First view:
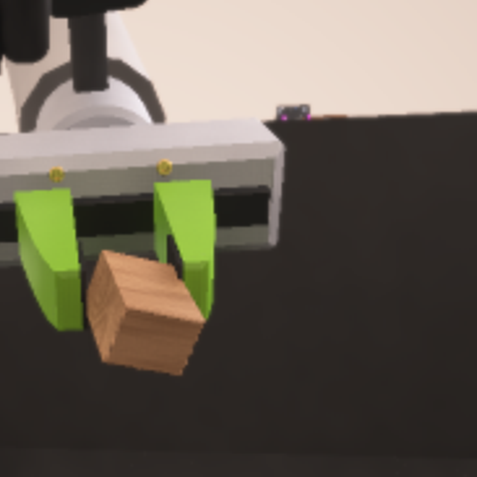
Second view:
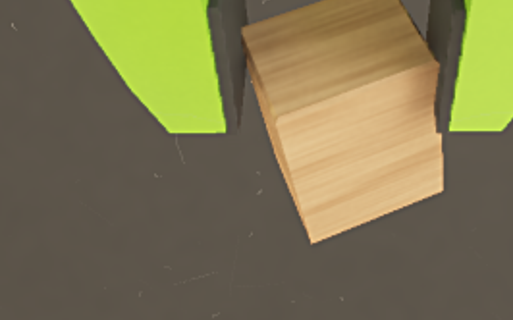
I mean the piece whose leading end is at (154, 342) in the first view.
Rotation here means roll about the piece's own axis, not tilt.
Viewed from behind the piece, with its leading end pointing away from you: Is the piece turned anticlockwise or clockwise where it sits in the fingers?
Anticlockwise

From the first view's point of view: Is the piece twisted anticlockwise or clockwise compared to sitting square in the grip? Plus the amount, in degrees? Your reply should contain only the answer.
21° clockwise

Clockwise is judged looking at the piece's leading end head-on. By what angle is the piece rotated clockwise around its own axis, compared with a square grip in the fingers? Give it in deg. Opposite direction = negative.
21
